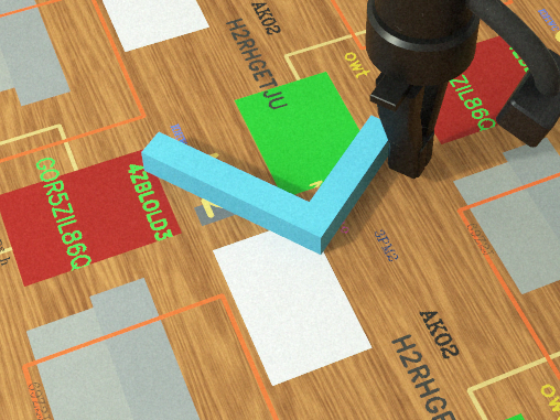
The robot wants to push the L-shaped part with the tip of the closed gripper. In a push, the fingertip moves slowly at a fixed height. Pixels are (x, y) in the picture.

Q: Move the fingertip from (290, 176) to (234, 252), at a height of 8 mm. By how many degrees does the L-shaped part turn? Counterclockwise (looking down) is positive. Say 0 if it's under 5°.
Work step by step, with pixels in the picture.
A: In the picture, it goes mostly down.
The center of mass is at (282, 184).
The push's line passes through the center of mass.
Pushing down, through the center of mass, slides it with almost no turn.
Answer: 0
